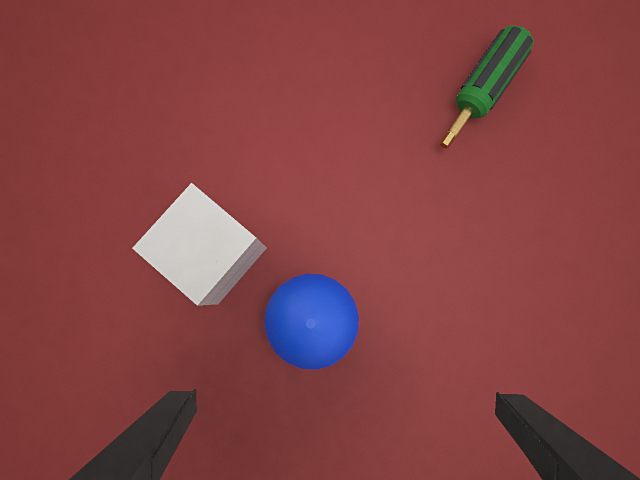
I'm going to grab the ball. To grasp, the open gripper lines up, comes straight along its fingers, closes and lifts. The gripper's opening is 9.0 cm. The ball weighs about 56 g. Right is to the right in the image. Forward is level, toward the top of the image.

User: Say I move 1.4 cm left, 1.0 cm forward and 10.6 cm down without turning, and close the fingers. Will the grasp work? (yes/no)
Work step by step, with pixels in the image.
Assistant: Open fingertips: (226, 335) and (391, 337)
Their height above the table: 5.0 cm
Way in: clear.
The fingers overlap it by 0.5 cm from their tips.
They meet a corner or a slope.
That's too steep for friction to hold.
Answer: no
